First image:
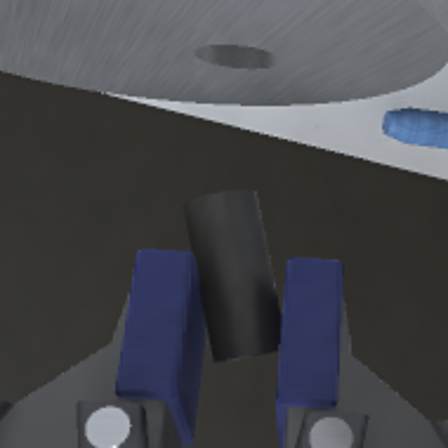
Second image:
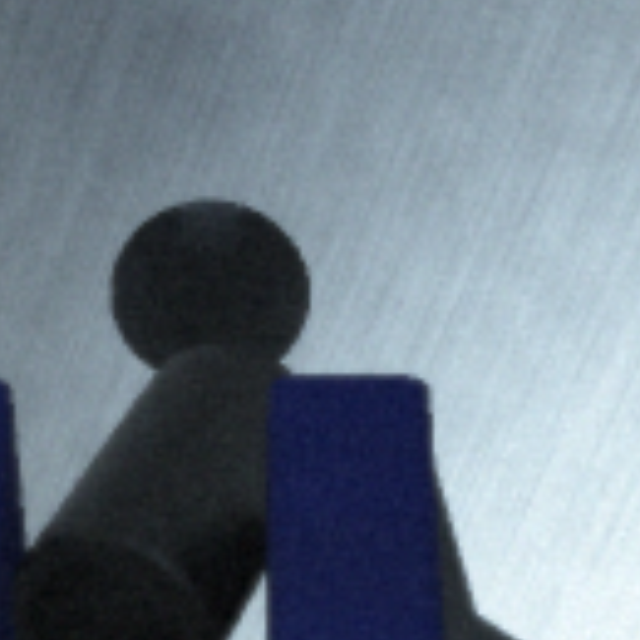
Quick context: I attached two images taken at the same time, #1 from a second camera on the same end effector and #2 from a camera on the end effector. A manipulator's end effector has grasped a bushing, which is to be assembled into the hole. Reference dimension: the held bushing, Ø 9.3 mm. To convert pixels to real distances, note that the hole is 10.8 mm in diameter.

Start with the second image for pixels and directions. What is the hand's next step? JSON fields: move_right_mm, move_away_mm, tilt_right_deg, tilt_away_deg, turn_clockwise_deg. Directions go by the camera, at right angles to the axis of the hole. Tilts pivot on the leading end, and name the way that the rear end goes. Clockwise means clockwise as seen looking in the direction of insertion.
{"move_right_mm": -1.2, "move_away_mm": 0.0, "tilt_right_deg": 15, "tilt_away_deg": -1, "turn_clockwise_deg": 0}
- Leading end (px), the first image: (219,198)
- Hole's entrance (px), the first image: (237,57)
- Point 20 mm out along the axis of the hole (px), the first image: (228,216)
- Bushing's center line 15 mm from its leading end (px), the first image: (243,316)
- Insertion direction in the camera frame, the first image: [0.05, -1.00, 0.04]
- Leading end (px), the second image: (231,432)
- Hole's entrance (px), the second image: (210,294)
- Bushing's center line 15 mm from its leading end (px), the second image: (140,577)
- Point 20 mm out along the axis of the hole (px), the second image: (205,451)
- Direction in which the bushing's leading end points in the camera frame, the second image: [0.26, -0.41, 0.87]
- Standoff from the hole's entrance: 17.9 mm
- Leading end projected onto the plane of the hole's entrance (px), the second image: (232,294)
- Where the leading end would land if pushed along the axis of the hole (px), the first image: (228,56)
